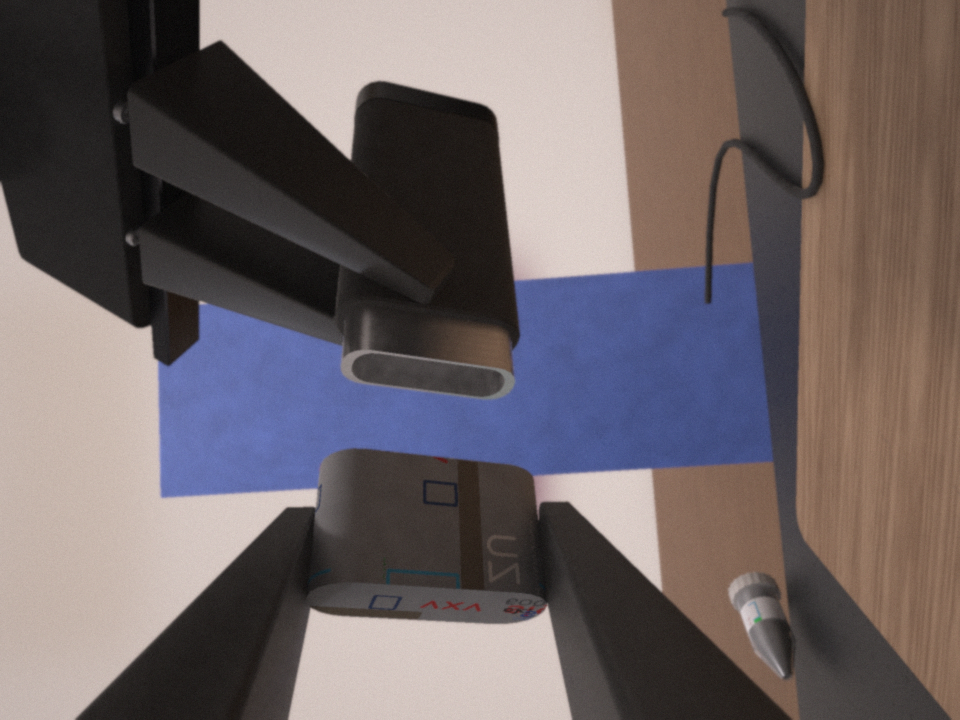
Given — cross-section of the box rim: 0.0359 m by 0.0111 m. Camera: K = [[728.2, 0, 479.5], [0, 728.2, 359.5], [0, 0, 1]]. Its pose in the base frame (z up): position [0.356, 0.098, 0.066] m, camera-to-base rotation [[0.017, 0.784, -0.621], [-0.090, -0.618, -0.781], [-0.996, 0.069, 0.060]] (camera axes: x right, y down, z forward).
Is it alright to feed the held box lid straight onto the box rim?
Yes. It's lined up and straight, so slide it straight on.

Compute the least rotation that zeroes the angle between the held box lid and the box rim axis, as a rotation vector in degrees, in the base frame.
[0, 0, 0]

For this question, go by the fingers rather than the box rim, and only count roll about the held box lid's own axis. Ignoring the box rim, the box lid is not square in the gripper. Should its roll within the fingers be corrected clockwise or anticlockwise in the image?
Anticlockwise

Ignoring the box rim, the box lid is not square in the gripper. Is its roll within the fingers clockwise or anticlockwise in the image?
Clockwise

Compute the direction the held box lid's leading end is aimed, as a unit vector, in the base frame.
[-1.00, 0.00, 0.03]

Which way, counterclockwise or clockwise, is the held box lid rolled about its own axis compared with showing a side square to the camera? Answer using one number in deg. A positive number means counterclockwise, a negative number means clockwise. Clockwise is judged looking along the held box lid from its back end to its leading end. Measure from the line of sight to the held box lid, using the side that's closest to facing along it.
-13

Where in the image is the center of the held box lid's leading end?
[429, 476]

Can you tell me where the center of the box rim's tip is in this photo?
[429, 375]

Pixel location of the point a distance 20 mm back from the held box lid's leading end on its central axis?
[429, 581]

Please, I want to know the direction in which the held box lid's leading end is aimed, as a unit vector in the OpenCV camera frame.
[-0.05, -0.78, 0.62]

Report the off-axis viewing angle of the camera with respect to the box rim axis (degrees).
53 degrees

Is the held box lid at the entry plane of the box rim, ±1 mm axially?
No

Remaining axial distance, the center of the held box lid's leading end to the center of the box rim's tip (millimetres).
23.3 mm
